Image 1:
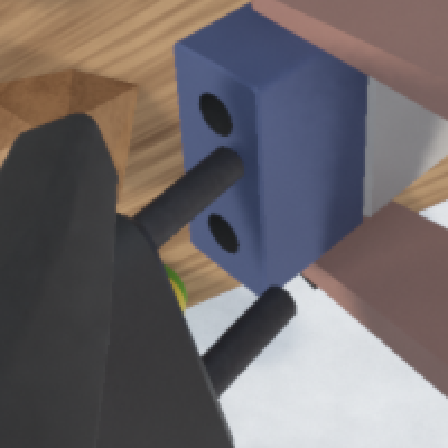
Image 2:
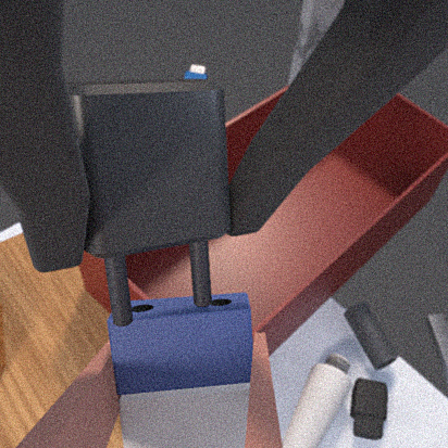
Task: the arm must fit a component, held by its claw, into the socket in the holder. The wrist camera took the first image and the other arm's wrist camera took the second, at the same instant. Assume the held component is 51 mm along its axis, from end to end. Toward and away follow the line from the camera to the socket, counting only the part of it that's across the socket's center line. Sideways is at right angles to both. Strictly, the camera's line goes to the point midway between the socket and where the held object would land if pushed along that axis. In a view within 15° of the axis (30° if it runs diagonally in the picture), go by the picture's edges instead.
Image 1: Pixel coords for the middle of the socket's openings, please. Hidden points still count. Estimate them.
[219, 176]

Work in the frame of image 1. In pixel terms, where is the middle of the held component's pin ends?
[258, 230]

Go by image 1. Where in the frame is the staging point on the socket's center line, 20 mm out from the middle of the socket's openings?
[88, 264]

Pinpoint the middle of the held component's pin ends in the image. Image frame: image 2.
[164, 313]

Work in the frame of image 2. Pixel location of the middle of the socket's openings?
[181, 305]

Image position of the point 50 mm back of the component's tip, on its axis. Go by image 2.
[141, 86]

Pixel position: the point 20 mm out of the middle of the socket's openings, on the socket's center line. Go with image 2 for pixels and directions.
[173, 225]

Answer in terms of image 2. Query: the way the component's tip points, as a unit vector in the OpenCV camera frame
[0.00, 0.92, 0.38]

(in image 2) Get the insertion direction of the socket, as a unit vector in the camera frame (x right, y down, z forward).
[0.03, 0.96, 0.27]

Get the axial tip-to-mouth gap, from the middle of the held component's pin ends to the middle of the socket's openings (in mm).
1 mm

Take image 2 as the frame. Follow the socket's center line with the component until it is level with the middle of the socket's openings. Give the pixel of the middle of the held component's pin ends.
[164, 316]

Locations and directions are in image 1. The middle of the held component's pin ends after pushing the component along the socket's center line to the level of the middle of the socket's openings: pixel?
[262, 227]

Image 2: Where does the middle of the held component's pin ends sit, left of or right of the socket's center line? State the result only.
left

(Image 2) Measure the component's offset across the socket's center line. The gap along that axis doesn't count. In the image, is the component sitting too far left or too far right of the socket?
Left

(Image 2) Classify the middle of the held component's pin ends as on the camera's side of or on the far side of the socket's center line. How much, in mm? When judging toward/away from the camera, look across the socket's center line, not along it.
camera's side, 7 mm

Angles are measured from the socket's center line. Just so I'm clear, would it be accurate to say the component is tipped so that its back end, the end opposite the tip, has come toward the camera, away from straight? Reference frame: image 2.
Yes

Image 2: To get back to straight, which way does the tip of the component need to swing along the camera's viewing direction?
Toward the camera

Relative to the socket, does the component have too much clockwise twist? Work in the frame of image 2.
No.

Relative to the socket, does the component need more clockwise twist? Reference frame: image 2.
Yes.
